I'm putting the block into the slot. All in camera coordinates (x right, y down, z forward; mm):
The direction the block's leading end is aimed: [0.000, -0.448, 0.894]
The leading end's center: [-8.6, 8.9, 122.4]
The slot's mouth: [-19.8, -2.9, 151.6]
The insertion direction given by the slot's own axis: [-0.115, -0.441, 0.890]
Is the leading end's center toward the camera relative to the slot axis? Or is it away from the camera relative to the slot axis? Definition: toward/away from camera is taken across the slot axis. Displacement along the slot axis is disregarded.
Toward
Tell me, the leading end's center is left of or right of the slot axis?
Right
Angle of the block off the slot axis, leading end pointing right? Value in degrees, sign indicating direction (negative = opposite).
7
